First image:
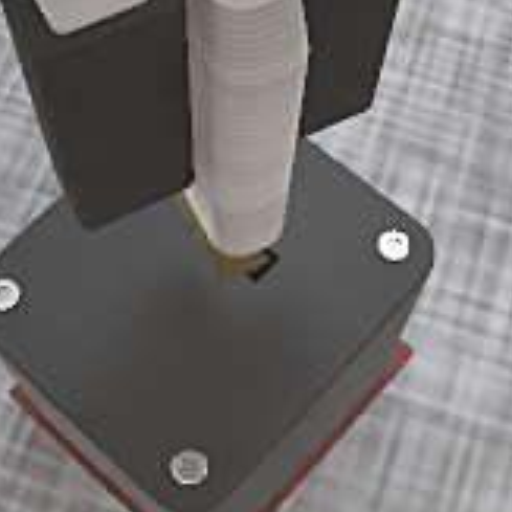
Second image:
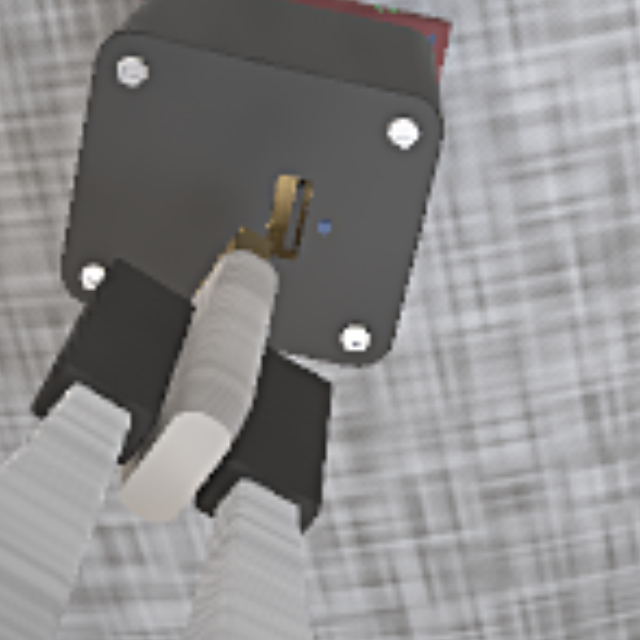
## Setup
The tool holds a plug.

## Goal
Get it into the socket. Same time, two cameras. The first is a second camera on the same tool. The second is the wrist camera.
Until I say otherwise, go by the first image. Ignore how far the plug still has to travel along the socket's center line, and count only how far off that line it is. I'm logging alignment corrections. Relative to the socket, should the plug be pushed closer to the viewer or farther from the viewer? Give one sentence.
It should be pushed farther from the viewer.
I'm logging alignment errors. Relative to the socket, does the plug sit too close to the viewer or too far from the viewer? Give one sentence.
It sits too close to the viewer.
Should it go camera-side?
No.
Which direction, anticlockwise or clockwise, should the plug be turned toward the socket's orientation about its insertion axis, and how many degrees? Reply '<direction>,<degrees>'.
anticlockwise,21
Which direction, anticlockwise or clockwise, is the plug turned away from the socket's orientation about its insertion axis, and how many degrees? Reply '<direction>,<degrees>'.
clockwise,21
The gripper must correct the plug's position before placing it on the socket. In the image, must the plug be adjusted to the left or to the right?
To the right
